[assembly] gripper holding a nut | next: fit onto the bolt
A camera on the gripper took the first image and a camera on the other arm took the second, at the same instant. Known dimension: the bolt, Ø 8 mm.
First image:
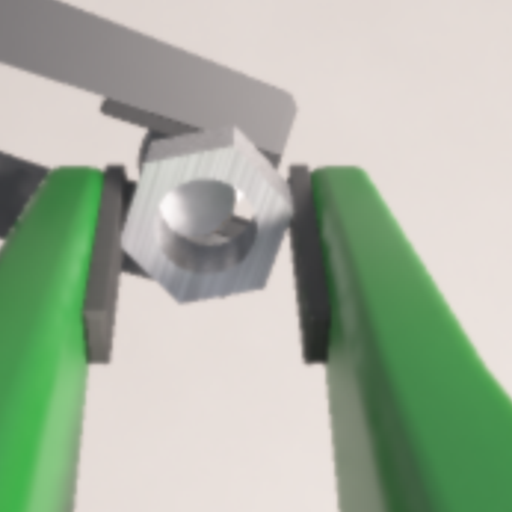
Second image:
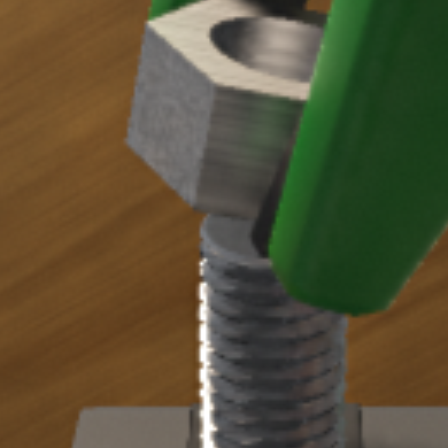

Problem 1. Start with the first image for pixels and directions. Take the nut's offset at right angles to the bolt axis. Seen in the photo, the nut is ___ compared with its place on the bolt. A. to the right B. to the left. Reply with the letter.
A
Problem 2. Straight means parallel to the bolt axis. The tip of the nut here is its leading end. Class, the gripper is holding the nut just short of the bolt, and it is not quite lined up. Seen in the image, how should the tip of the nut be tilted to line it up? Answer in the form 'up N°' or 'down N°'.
down 11°
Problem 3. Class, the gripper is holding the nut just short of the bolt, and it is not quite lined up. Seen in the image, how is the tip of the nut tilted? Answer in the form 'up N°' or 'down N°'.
up 11°
